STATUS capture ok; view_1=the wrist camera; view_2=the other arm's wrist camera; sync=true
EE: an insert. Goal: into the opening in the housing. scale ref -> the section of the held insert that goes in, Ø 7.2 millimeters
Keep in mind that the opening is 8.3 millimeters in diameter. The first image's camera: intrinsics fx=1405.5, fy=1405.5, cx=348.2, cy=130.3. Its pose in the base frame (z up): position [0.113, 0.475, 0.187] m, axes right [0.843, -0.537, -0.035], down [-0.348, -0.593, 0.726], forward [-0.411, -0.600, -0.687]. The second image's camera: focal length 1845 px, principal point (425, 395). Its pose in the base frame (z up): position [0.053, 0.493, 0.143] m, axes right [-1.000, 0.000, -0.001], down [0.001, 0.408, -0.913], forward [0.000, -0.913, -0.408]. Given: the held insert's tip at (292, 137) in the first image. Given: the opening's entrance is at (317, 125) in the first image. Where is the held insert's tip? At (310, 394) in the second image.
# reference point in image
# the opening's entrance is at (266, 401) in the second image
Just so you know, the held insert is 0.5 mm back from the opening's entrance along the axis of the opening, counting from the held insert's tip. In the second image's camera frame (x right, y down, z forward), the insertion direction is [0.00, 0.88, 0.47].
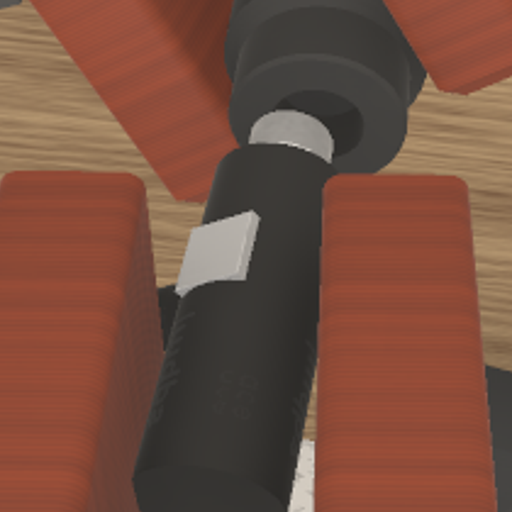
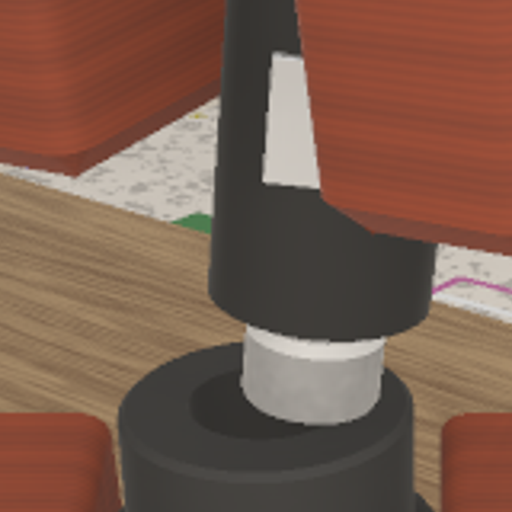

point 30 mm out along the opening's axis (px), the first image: (280, 411)
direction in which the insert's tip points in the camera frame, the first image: [0.15, -0.74, 0.66]
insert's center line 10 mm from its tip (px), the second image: (326, 216)
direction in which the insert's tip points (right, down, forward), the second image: [-0.11, 0.89, 0.44]
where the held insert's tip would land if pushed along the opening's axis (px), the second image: (310, 403)
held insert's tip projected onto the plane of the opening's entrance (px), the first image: (293, 133)
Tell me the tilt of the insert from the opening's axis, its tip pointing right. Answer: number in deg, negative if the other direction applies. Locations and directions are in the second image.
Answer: -6
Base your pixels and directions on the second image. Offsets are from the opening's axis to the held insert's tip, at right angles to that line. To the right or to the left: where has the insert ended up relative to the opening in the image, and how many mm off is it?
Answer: To the right, 2 mm
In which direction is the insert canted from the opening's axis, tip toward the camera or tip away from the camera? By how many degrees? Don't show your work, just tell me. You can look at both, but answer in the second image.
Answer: toward, 1°
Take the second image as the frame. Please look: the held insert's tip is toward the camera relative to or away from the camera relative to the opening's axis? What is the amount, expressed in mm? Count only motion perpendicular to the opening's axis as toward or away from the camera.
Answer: 0 mm
